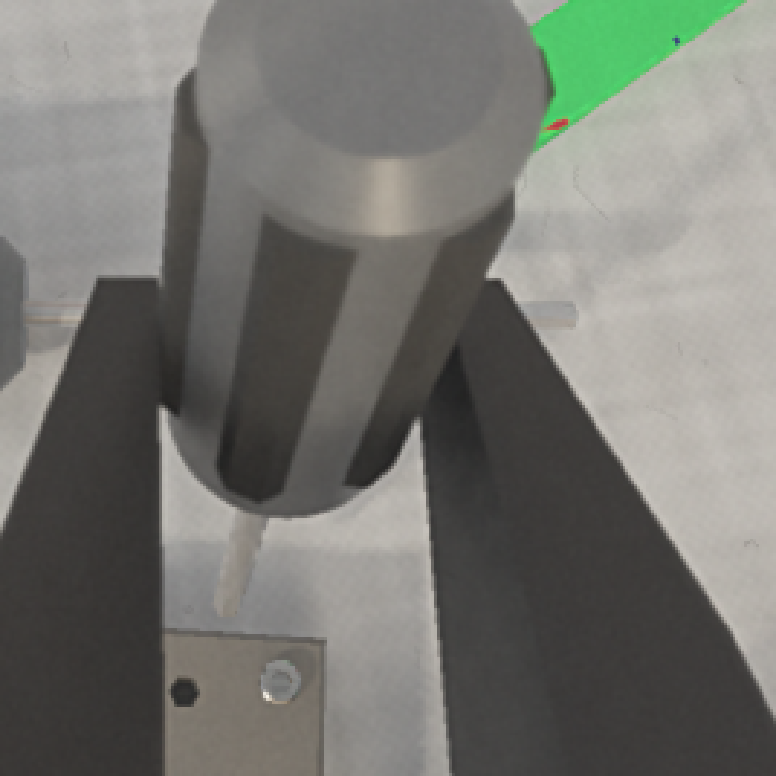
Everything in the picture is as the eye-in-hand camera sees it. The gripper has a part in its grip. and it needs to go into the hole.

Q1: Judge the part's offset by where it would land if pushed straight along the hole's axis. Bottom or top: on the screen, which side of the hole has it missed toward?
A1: top
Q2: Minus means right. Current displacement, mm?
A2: -5.1 mm
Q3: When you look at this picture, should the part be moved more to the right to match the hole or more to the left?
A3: left
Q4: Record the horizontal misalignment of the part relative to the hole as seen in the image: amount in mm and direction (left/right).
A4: 5.1 mm right
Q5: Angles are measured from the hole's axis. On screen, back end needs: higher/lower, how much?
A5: Lower, 2°
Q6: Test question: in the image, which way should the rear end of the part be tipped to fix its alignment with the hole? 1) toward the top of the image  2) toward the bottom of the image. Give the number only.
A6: 2
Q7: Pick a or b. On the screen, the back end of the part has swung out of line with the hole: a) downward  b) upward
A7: b
